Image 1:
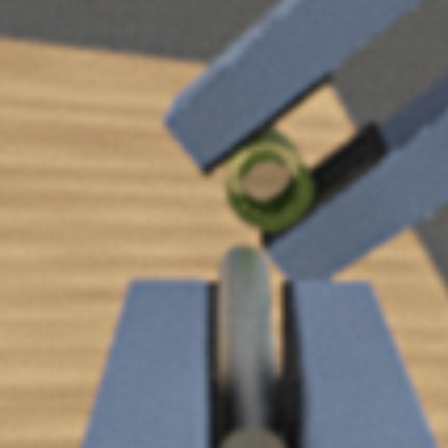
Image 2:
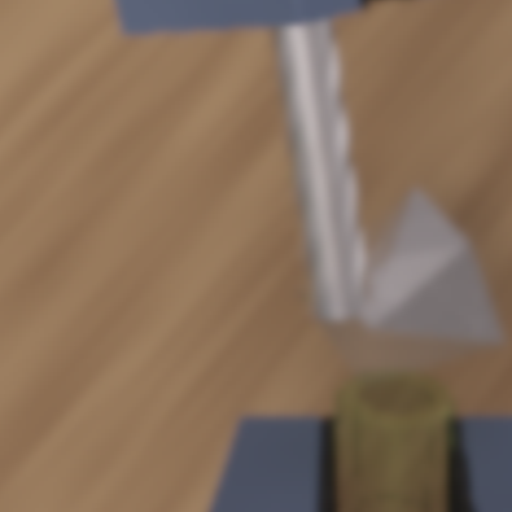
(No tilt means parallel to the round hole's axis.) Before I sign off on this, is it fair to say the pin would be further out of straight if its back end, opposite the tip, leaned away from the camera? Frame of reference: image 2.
Yes
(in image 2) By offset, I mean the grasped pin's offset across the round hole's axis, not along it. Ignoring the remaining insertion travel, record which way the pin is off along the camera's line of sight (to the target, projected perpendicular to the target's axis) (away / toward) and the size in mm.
Away, 7.9 mm
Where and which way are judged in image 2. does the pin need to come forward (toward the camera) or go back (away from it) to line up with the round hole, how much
forward, 7.9 mm
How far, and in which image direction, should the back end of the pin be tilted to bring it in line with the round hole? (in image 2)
9° to the right
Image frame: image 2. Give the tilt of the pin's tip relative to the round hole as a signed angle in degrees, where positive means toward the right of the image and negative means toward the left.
+9°
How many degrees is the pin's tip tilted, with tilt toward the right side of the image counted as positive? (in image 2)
9°
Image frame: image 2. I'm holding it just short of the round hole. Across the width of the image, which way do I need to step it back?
To the right.
